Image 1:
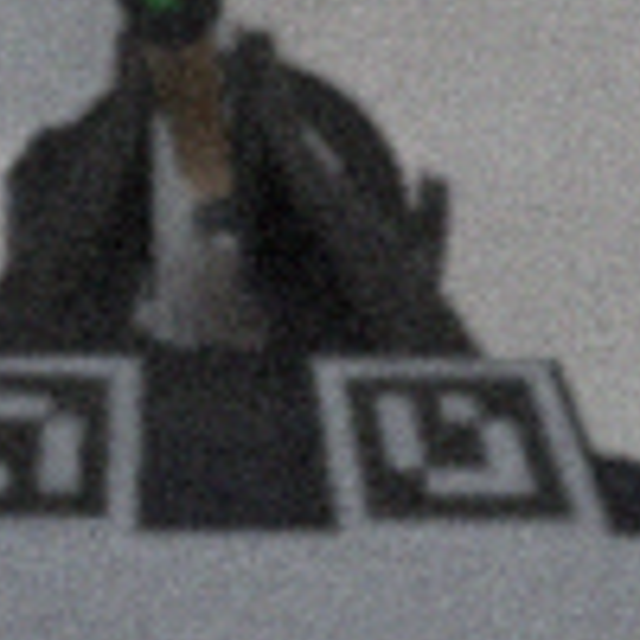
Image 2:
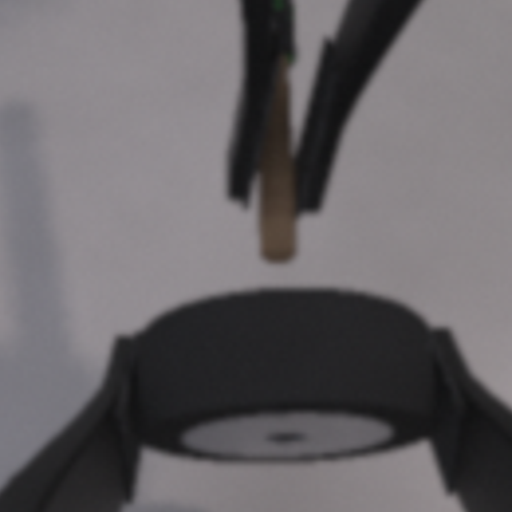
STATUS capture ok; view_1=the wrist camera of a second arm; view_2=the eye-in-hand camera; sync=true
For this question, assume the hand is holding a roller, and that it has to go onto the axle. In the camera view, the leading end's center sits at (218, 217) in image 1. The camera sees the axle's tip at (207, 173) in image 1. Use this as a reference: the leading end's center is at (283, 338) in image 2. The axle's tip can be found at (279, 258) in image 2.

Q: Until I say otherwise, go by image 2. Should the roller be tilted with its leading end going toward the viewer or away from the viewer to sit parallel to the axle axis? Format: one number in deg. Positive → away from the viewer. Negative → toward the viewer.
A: 0

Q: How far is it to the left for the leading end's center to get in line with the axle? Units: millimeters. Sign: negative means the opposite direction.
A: 0.1

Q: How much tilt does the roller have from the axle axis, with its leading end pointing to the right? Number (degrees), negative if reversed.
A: 0

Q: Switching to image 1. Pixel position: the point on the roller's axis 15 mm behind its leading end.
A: (226, 254)

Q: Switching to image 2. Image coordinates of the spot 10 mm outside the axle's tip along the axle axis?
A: (281, 310)

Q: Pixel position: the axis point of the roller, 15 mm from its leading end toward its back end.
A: (286, 423)

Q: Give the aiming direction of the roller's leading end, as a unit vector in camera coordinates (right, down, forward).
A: [-0.03, -0.96, 0.27]

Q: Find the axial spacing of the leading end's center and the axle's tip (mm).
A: 15.2 mm

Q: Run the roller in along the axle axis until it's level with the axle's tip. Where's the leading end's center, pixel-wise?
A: (279, 258)

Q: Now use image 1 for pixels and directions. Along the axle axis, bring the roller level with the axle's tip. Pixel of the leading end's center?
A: (209, 173)
